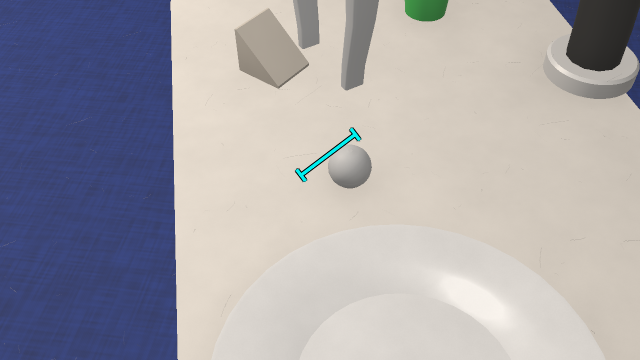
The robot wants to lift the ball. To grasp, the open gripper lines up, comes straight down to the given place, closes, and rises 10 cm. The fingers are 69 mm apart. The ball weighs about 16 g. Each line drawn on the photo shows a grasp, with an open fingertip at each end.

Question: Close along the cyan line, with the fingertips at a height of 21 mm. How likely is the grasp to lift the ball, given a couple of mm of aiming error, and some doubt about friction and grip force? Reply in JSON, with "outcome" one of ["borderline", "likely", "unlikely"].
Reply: {"outcome": "unlikely"}

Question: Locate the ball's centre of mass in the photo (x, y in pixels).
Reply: [349, 166]
